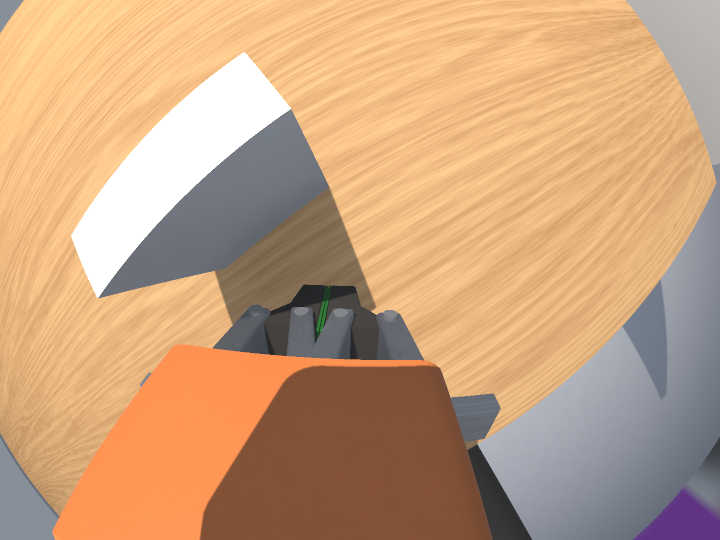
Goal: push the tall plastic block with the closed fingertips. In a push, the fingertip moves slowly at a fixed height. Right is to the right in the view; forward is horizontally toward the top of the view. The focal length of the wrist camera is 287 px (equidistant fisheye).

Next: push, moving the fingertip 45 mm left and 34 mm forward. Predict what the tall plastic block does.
It slides, and turns clockwise by about 40° (seen from above).
